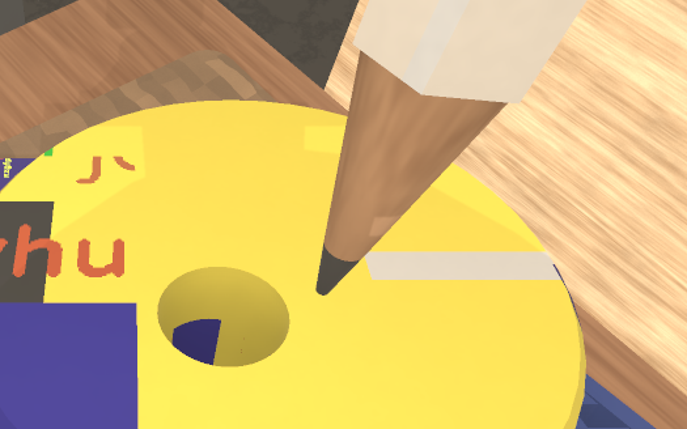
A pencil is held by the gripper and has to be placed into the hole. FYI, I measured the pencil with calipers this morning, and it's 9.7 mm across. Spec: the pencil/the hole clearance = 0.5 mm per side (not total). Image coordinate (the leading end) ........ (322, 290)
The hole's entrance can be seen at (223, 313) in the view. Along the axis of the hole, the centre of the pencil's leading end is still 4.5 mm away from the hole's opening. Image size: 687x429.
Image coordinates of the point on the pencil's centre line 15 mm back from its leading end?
(415, 109)

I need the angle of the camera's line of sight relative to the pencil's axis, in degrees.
47 deg

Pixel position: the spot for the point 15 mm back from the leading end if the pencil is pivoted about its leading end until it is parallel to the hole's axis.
(388, 106)

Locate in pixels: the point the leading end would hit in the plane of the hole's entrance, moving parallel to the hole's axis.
(308, 328)

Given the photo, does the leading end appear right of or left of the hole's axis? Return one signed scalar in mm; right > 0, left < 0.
6.8

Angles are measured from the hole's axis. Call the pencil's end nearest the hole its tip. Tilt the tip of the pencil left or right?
Right

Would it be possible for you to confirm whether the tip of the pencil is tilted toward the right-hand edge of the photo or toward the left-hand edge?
It is tilted toward the left-hand edge.
